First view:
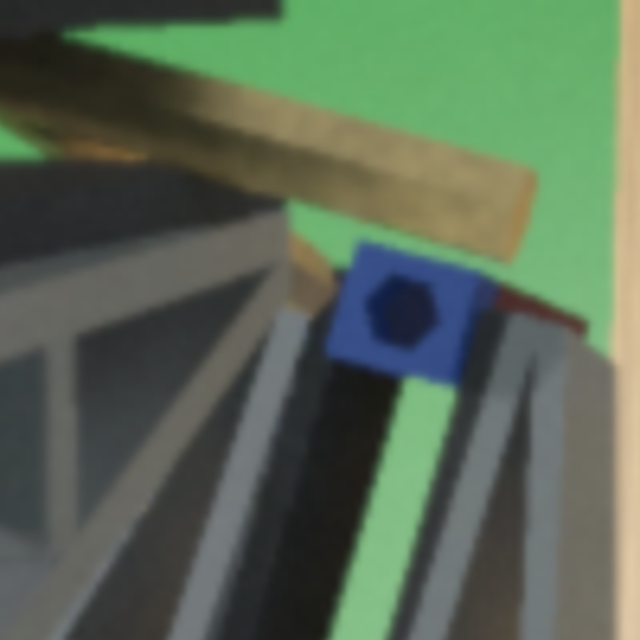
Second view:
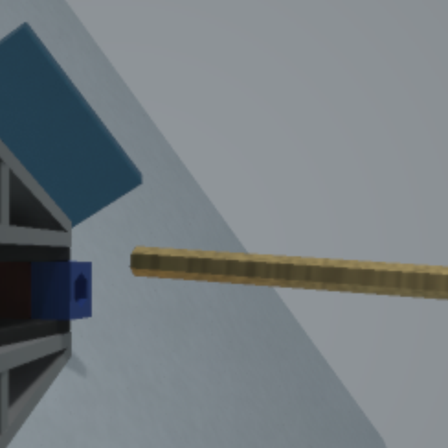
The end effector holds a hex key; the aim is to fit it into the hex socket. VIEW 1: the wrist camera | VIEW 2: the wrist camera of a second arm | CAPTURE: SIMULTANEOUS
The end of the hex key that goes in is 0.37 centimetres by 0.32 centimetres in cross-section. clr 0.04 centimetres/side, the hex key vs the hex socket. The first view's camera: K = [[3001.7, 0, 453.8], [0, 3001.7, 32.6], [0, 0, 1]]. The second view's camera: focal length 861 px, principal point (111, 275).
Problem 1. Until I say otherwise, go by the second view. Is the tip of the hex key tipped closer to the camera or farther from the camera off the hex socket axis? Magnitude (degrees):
3.7 deg closer

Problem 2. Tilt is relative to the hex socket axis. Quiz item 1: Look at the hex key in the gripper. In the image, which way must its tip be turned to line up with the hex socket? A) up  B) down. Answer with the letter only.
B

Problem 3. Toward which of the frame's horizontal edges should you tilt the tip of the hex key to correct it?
Toward the bottom edge

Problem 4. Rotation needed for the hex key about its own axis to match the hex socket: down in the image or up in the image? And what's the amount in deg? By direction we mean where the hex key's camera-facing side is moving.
1.3 deg down
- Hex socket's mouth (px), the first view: (402, 312)
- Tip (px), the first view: (305, 282)
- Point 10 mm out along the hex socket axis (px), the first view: (356, 295)
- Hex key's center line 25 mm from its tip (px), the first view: (198, 206)
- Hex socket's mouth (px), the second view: (81, 290)
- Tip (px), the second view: (133, 260)
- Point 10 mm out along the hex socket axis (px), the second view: (155, 291)
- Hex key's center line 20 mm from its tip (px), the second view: (296, 272)
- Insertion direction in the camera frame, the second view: [-0.93, -0.01, 0.38]
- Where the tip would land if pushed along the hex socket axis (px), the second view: (81, 260)
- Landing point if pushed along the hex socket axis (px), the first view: (339, 295)
